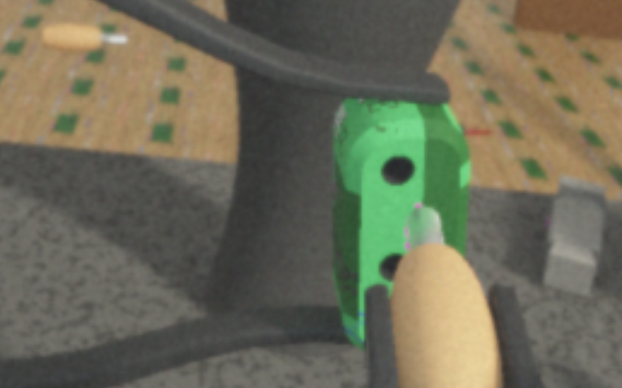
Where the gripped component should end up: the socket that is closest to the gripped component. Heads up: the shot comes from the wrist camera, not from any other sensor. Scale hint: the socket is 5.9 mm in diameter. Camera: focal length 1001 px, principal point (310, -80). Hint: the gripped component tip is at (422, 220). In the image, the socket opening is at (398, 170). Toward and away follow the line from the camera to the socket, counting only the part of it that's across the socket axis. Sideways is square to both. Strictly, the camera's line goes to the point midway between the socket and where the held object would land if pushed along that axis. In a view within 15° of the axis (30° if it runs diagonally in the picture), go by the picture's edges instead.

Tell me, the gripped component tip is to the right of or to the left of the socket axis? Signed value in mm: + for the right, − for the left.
1

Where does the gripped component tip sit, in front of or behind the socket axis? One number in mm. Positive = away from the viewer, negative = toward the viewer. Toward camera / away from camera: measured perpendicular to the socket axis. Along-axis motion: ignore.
2

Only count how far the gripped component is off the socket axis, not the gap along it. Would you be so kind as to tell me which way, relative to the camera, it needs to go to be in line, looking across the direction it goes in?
Toward the camera

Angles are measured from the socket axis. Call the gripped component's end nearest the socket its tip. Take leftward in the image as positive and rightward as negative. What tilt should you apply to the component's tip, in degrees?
7°
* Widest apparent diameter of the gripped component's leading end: 33 px
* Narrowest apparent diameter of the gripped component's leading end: 28 px
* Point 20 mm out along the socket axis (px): (426, 241)
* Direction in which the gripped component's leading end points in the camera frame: [0.01, -0.30, 0.96]
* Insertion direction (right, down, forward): [-0.13, -0.29, 0.95]
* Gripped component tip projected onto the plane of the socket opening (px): (405, 178)
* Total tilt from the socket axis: 8 deg
